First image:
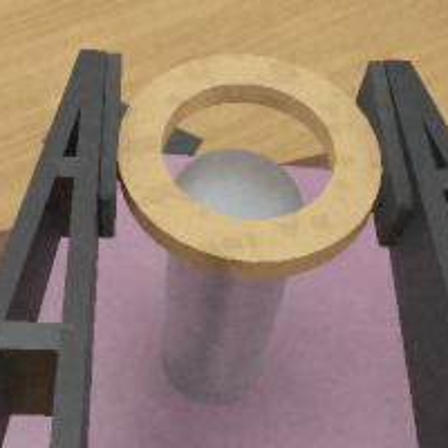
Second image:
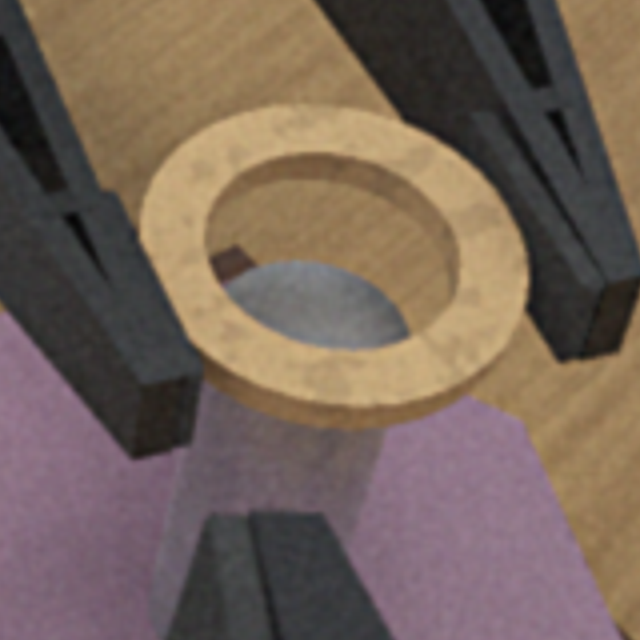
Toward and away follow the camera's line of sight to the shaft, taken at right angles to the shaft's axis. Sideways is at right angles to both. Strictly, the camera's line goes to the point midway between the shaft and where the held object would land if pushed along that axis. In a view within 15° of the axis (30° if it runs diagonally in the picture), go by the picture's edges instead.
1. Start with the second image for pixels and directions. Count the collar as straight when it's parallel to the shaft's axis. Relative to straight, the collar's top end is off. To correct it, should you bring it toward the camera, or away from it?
away

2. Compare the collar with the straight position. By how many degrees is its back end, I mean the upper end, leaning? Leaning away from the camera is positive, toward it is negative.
-2.3°

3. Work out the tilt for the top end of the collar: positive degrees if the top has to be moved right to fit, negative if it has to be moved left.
-2.8°

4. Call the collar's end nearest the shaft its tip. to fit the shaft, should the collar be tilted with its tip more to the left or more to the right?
right
